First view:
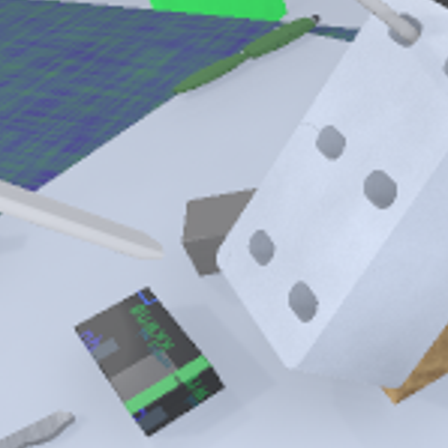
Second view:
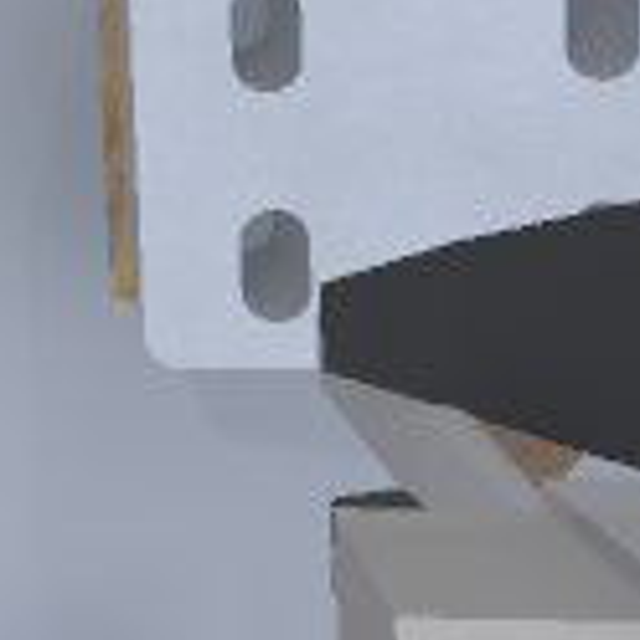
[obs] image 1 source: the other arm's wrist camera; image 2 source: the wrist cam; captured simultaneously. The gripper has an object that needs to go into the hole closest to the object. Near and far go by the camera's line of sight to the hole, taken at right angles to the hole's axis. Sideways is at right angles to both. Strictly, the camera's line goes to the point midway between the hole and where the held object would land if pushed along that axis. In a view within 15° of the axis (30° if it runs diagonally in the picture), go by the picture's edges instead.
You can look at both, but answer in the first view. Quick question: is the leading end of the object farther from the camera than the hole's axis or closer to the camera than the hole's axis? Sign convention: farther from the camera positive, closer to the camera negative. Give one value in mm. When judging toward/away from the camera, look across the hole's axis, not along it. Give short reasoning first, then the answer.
The first view: leading end at [160, 252], hole at [302, 301]
The second view: leading end at [332, 346], hole at [275, 266]
Let g be the gap along the axis, d the offset away from the first view's camera, and s the offset downward in the first view
s ≈ -1.4 mm
In the first view it looks 31.6 mm out along the axis: 0.78 g + 0.63 d = 31.6
In the second view it looks 8.9 mm out along the axis: 0.27 g - 0.96 d + 0.02 s = 8.9
Solving: g = 39.1 mm, d = 1.7 mm
=> +1.7
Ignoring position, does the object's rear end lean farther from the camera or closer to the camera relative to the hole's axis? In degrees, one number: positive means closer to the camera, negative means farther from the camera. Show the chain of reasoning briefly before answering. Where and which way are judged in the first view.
If it were straight, the object would be seen about 62° from end-on
It's seen about 72° from end-on
Its rear end leans 72 - 62 = 10° farther from the camera, so its leading end points closer to the camera
=> -10
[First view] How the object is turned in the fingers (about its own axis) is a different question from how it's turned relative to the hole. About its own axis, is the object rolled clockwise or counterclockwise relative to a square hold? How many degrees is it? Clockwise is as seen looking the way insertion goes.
0°
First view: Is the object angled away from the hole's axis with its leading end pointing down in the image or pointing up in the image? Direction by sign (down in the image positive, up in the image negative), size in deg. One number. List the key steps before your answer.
Leading end at [160, 252]
20 mm back along its center line: [60, 217]
If it were straight, that would be at [64, 222]
The difference has a component of 4.3 px up in the image
At about 5.13 px/mm, that's 4.3 / 5.13 = 0.8 mm
Its rear end leans asin(0.8 / 20) = 2° that way, so its leading end points down in the image
=> +2
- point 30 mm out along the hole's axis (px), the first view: [200, 271]
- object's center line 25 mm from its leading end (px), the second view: [364, 377]
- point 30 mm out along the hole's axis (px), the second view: [312, 339]
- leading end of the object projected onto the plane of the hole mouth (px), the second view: [280, 248]
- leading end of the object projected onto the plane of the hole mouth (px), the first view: [300, 295]
